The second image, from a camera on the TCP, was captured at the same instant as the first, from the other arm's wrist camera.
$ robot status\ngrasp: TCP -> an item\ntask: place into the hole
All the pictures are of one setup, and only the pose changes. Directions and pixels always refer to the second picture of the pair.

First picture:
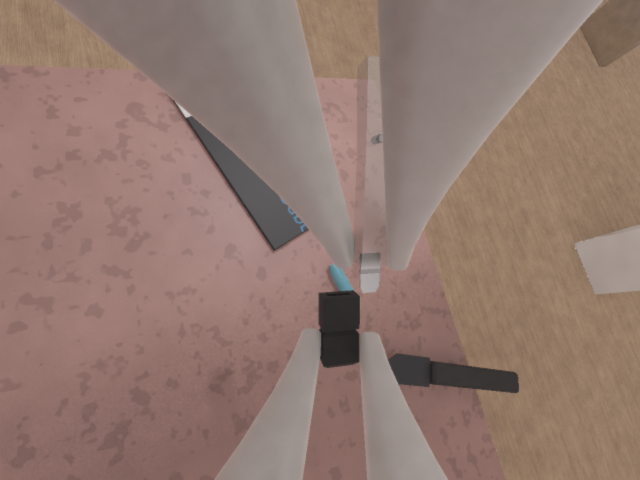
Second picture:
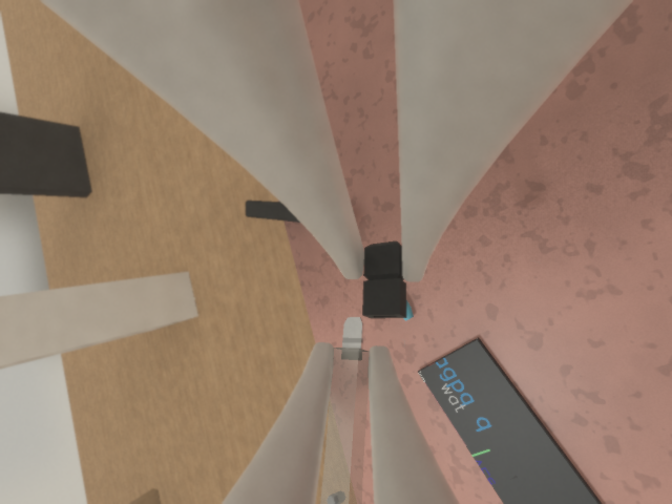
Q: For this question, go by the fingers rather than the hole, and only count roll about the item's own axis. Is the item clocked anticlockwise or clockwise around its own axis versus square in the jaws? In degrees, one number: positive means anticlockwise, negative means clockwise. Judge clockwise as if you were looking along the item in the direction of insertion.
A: 28
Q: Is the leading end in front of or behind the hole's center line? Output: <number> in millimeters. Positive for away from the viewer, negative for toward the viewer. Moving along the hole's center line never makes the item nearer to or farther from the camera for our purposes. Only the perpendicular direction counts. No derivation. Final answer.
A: 4
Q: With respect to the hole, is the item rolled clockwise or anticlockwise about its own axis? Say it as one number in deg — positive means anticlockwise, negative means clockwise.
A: 2
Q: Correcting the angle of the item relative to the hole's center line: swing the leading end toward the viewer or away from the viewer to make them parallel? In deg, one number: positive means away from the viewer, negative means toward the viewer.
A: -3
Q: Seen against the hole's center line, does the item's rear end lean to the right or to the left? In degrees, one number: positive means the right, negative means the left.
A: -1
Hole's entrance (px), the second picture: (384, 316)

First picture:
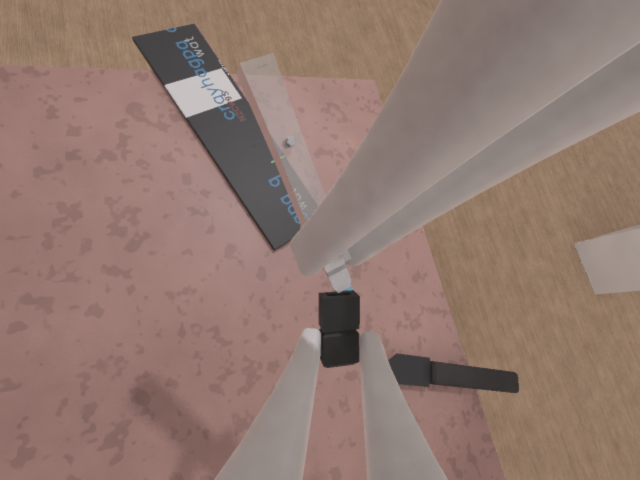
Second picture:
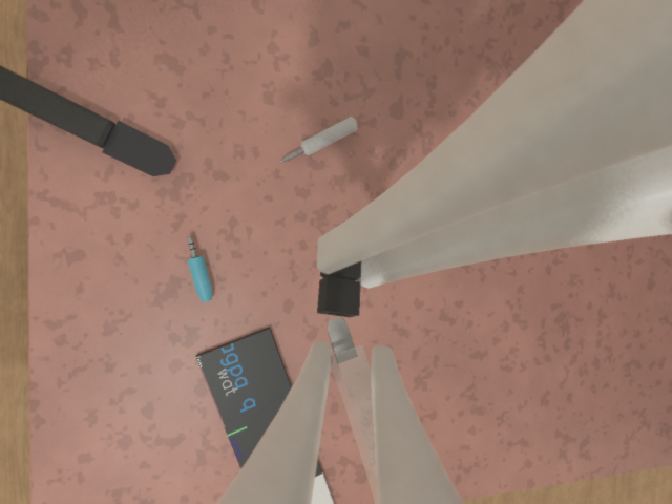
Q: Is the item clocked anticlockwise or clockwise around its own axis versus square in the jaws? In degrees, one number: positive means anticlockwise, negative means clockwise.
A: -22
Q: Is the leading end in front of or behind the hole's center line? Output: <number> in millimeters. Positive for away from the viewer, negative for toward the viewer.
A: -1
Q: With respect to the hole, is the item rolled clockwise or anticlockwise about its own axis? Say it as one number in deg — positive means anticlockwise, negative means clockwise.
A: 7
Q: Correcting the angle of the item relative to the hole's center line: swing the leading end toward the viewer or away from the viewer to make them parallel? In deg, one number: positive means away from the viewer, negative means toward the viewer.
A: 6
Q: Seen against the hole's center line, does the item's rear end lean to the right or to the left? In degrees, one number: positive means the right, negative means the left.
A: 22
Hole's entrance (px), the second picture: (338, 314)
